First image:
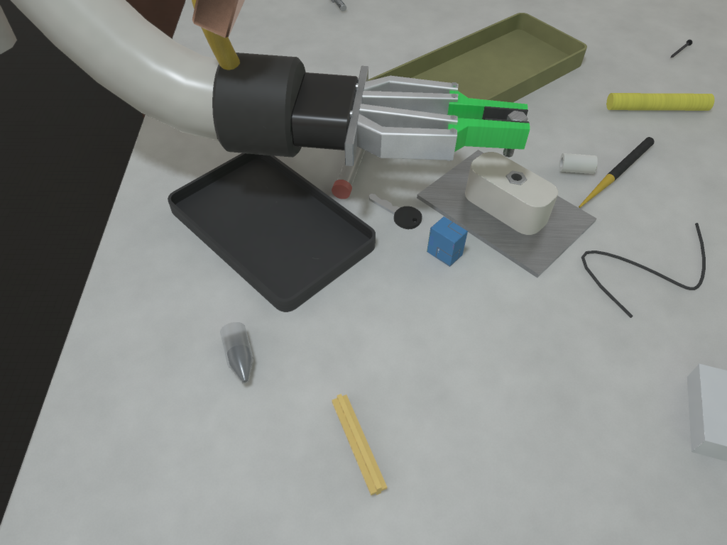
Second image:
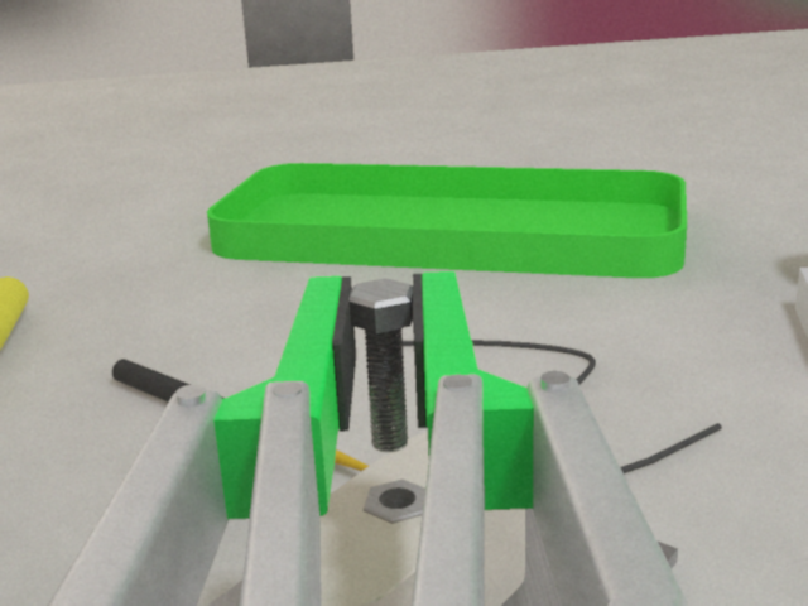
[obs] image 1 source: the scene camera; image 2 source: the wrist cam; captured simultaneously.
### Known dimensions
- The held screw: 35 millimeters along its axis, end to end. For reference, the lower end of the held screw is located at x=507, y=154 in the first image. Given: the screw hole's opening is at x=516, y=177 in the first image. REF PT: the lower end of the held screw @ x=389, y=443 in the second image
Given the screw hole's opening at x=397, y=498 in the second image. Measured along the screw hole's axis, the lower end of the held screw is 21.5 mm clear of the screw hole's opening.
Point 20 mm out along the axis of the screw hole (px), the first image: x=522, y=157
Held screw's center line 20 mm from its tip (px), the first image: x=513, y=133
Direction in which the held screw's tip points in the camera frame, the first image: [-0.01, 0.63, 0.78]
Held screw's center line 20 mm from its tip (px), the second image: x=384, y=359
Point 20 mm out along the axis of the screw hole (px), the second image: x=393, y=422
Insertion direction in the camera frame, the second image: [0.05, 0.92, 0.40]
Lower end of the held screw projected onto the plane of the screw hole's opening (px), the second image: x=394, y=527
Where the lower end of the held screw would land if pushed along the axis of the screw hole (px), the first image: x=502, y=175
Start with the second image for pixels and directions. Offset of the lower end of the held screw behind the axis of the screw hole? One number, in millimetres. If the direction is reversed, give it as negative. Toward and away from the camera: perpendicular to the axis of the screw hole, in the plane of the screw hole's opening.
-11
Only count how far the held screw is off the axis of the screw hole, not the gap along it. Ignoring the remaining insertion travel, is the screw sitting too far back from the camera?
No.
